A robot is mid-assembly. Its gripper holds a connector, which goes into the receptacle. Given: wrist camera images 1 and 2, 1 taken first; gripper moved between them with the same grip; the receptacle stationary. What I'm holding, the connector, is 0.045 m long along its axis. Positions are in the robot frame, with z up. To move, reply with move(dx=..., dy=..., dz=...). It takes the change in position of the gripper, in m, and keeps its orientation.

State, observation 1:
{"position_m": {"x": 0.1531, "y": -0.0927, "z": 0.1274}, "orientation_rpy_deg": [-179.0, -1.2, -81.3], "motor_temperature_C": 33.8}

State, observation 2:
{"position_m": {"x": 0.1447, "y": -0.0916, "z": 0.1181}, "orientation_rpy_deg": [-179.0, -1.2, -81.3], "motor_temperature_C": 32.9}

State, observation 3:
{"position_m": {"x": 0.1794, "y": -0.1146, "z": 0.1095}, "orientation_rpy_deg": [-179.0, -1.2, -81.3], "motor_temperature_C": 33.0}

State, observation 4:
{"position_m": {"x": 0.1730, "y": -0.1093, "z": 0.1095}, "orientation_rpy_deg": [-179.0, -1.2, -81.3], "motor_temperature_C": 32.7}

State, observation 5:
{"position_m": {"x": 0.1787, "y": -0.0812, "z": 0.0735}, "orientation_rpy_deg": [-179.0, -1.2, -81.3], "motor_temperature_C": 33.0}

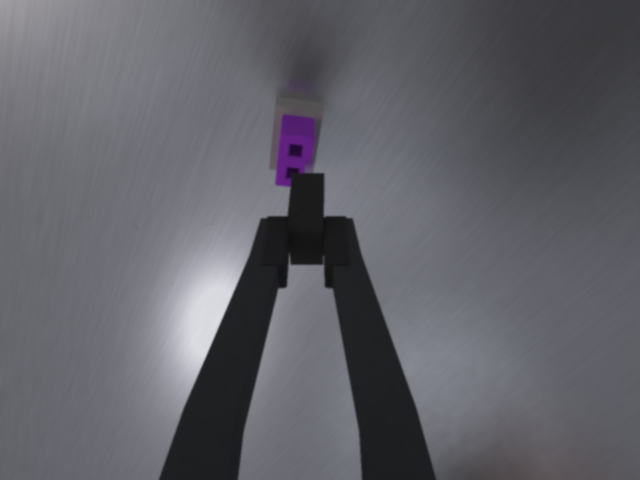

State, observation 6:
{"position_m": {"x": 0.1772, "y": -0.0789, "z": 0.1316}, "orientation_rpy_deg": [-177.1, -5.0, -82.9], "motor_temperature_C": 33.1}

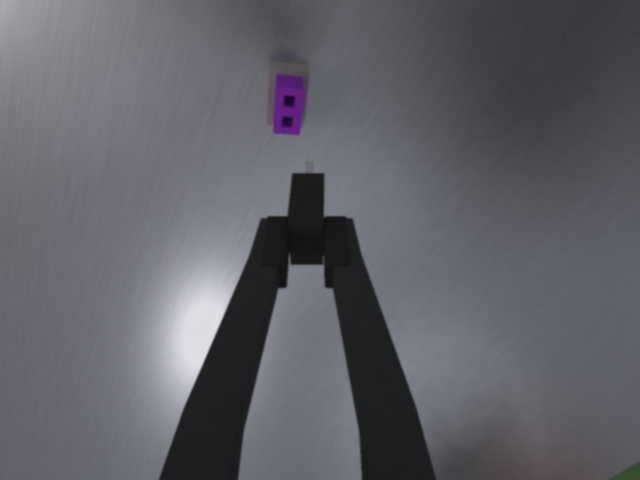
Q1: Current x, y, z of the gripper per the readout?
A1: {"x": 0.1772, "y": -0.0789, "z": 0.1316}

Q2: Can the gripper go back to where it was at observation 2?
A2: move(dx=-0.0325, dy=-0.0127, dz=-0.0135)

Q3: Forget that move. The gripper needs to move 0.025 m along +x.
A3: move(dx=0.0250, dy=0.0000, dz=0.0000)
